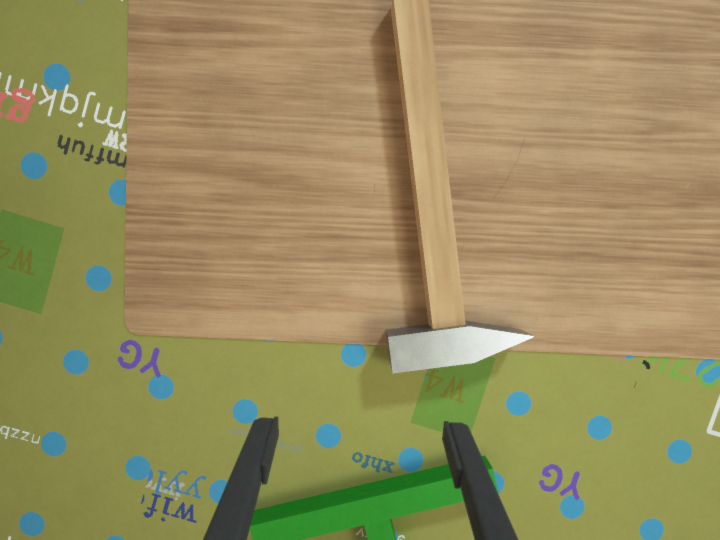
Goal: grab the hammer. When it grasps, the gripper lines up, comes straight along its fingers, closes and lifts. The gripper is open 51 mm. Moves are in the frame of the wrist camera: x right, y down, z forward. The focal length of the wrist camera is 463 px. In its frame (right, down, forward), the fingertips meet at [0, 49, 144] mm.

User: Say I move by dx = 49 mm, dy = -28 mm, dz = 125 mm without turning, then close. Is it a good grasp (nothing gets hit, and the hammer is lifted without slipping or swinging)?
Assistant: Yes

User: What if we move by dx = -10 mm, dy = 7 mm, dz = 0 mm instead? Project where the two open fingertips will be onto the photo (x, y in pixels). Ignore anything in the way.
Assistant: [247, 449] and [411, 453]
